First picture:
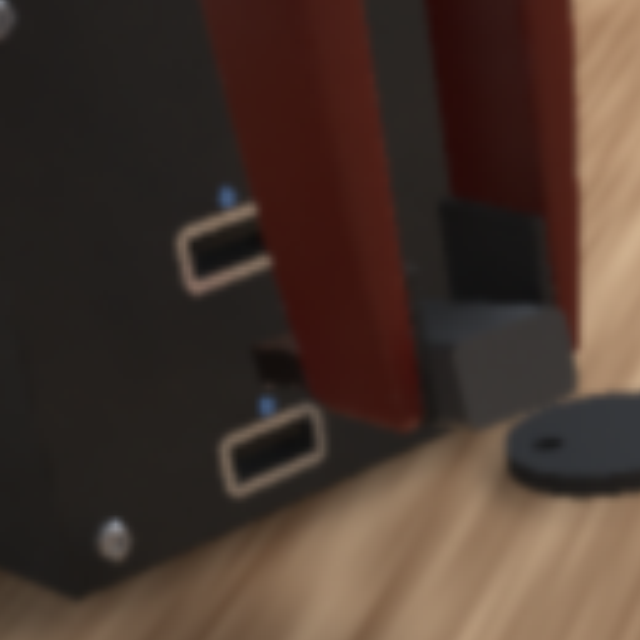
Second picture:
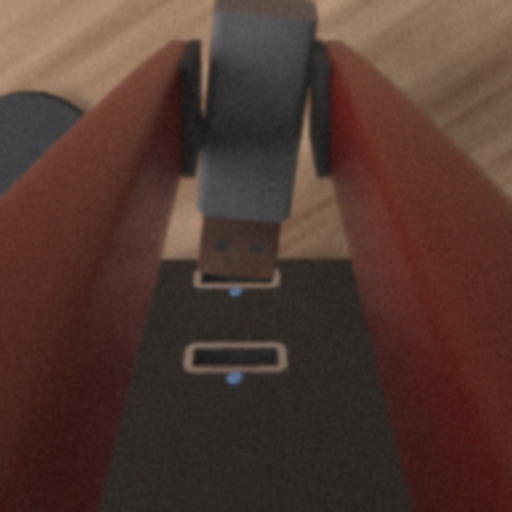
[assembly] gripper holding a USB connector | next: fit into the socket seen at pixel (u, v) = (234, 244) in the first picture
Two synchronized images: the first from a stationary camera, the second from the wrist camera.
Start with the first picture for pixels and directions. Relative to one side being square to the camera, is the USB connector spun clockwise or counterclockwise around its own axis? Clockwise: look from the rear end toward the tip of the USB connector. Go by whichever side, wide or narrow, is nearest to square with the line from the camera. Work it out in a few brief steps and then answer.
Across its tip, its midline runs from (294, 330) to (304, 369)
Square to the camera, that would run from (300, 329) to (298, 370)
So it's rolled about 21° counterclockwise
Answer: counterclockwise
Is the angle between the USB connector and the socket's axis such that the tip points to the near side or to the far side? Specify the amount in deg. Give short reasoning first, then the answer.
If it were straight, the USB connector would be seen about 39° from end-on
It's seen about 30° from end-on
Its rear end leans 39 - 30 = 9° to the near side, so its tip points to the far side
Answer: 9° to the far side
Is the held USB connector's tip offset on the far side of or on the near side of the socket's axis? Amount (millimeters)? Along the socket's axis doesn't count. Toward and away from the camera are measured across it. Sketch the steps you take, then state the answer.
The first picture: tip at (299, 350), socket at (234, 244)
The second picture: tip at (235, 268), socket at (235, 357)
Let g be the gap along the axis, d the offset away from the first picture's camera, and s the offset downward in the first picture
s ≈ 9.4 mm
In the first picture it looks 9.4 mm out along the axis: 0.61 g + 0.79 d - 0.02 s = 9.4
In the second picture it looks 0.1 mm across the axis (right is positive): -0.86 d + 0.51 s = 0.1
Solving: g = 8.6 mm, d = 5.5 mm
Answer: 5.5 mm to the far side
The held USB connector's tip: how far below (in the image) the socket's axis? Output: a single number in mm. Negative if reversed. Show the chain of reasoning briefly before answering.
Tip at (299, 350), socket at (234, 244)
Gap along the axis ≈ 8.8 mm
Pushed straight in, it lands at (252, 336)
Its miss has a component of 84.2 px toward the bottom of the picture
Scale that way ≈ 8.96 px/mm
Offset = 84.2 / 8.96 = 9.4 mm
Answer: +9.4
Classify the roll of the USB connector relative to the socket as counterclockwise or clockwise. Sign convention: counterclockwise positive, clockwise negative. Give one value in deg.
-1
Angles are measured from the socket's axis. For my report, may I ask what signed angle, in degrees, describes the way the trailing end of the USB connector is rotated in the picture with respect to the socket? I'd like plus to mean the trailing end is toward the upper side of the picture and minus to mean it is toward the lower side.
+6°
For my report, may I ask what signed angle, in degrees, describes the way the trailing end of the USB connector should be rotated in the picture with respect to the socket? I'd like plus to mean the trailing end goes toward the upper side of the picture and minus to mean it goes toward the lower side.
-6°
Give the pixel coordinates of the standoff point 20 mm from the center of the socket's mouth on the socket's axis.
(347, 273)
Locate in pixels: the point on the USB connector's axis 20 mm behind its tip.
(393, 358)
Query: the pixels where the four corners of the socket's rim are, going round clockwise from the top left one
(185, 239), (274, 205), (282, 249), (194, 283)
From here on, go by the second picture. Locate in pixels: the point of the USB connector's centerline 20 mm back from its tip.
(248, 157)
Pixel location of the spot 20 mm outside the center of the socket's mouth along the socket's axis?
(234, 230)
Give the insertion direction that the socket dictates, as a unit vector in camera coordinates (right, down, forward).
[0.00, 0.97, 0.24]
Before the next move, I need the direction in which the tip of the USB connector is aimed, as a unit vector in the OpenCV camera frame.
[-0.10, 0.91, 0.41]
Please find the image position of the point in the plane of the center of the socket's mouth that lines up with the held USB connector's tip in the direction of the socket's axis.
(236, 318)
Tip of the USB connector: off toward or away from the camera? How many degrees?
Away, 10°
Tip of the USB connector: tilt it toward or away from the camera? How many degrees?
Toward, 10°
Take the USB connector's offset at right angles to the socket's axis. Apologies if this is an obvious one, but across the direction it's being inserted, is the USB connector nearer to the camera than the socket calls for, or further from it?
further
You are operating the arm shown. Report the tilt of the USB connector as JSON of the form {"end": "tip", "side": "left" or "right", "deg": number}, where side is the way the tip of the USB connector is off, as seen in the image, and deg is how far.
{"end": "tip", "side": "left", "deg": 6}
